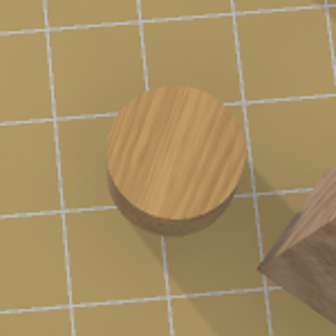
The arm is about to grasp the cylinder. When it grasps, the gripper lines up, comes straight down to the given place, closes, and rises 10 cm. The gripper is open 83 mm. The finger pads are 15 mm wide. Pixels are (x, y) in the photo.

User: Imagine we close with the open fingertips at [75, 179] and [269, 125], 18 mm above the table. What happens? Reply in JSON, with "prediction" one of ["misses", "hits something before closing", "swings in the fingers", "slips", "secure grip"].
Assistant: {"prediction": "secure grip"}
